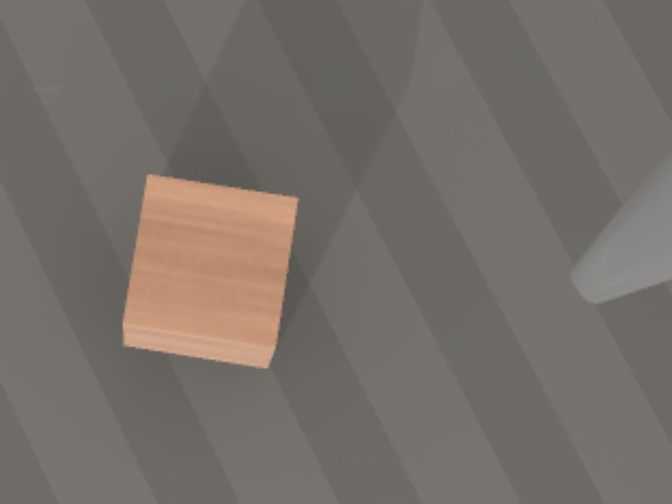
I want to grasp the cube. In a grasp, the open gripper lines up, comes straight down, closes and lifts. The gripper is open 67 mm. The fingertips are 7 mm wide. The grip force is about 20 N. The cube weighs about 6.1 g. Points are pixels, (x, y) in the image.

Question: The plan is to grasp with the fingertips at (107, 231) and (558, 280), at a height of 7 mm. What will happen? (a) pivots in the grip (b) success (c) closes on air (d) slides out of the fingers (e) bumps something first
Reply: b
